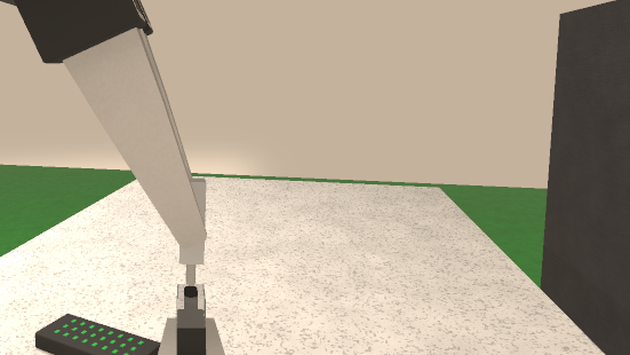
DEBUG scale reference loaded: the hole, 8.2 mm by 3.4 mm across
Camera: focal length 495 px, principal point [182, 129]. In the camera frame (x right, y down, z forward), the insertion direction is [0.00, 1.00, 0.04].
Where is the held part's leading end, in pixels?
[190, 281]

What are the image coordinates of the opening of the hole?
[190, 291]

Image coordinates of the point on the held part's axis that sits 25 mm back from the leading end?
[193, 185]

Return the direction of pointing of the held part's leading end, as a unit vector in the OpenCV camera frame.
[-0.03, 1.00, 0.00]

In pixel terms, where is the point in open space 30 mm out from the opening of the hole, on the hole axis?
[191, 174]

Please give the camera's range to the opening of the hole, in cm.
13.3 cm

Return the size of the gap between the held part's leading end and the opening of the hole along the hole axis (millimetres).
2 mm

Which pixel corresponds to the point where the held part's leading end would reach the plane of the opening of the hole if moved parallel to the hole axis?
[190, 287]

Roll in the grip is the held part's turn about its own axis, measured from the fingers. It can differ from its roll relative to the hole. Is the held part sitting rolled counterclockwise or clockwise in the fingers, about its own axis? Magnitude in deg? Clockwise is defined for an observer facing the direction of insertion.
0 degrees

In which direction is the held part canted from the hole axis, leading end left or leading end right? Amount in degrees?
Left, 2 degrees

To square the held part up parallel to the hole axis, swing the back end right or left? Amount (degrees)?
Left, 2 degrees

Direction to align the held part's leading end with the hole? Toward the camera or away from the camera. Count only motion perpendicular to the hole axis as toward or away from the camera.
Toward

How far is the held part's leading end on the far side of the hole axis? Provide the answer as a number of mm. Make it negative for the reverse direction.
+3

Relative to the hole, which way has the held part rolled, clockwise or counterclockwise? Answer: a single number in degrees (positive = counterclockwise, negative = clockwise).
0
